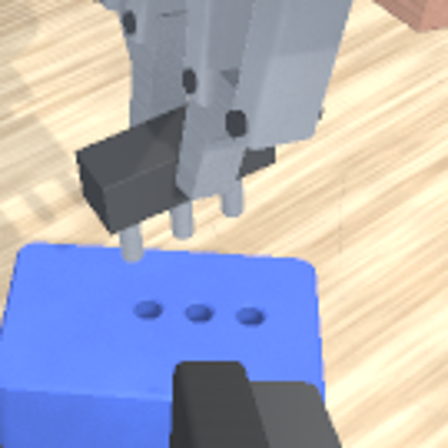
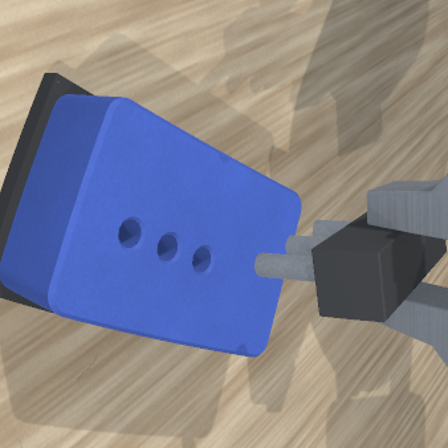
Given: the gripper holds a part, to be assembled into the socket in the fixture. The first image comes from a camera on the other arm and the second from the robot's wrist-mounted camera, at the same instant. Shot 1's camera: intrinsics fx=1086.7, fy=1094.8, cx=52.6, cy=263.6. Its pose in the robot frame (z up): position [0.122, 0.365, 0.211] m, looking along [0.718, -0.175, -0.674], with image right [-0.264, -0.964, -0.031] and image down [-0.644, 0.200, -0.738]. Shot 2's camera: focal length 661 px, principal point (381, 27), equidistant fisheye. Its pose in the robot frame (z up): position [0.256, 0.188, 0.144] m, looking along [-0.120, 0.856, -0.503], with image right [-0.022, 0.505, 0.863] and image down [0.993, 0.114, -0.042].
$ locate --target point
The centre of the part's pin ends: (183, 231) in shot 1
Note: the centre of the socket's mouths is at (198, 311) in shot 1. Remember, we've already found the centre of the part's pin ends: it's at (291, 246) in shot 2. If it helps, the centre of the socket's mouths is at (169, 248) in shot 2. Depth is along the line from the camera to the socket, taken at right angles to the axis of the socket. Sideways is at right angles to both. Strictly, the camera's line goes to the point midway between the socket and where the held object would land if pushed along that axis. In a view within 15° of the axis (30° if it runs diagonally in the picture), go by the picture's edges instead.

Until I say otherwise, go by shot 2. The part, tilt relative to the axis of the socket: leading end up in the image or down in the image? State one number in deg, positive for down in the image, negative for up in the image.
6

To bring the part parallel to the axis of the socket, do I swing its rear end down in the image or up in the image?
Down

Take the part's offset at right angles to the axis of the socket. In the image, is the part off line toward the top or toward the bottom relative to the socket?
Toward the top

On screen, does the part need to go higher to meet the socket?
No
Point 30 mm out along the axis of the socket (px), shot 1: (206, 212)

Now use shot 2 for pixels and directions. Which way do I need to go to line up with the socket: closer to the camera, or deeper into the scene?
Closer to the camera.
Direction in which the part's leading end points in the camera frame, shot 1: [0.15, 0.66, 0.74]

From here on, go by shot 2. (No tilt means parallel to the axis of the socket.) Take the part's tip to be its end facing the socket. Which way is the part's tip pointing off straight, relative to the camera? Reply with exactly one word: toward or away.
toward
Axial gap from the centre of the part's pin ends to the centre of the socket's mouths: 30 mm

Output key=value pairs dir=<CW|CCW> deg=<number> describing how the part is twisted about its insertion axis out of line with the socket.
dir=CCW deg=30

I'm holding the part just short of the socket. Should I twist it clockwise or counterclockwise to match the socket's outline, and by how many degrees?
Clockwise, 30 degrees.
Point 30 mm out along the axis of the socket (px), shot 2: (269, 273)
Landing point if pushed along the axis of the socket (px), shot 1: (176, 331)
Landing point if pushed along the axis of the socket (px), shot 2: (191, 225)
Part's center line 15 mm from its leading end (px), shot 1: (178, 181)
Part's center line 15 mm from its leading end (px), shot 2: (356, 250)

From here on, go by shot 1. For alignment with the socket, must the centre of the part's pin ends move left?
No

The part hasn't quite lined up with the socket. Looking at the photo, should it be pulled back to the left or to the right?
It should be pulled back to the right.
